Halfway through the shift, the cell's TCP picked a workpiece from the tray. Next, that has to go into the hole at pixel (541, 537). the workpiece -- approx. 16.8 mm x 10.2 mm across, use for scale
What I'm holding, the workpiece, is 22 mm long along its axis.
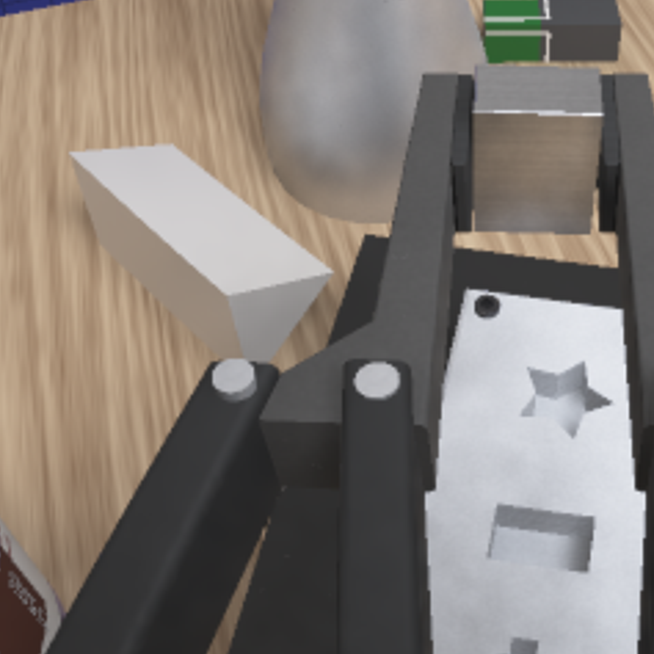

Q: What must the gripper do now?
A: Twist the workpiece 8.0 deg clockwise, as seen from its top. Move the workpiece 5.5 mm to the right and 20.3 mm toward the viewer. Then slide it straight in.

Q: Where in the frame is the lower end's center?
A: (531, 209)

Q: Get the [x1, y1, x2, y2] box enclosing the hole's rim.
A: [486, 503, 595, 573]

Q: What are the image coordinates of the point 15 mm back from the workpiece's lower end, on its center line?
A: (536, 131)

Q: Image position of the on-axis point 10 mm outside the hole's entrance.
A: (544, 512)

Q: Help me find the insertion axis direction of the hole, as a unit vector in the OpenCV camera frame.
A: [-0.04, 0.74, 0.67]

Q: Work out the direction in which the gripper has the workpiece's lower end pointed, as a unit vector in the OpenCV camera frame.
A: [-0.04, 0.76, 0.65]

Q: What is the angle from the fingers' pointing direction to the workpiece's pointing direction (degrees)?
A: 89.0 deg

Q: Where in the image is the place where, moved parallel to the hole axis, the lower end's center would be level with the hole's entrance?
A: (519, 442)
